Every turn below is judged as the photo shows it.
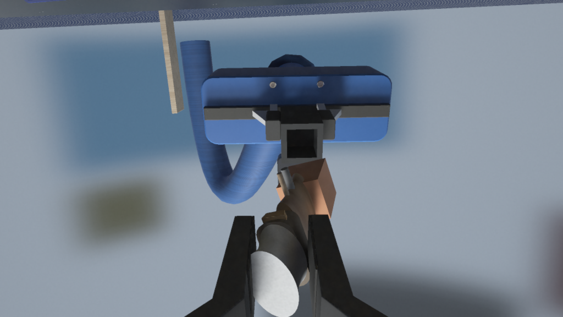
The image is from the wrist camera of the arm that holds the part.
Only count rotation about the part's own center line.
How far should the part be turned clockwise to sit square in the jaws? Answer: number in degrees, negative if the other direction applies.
+19
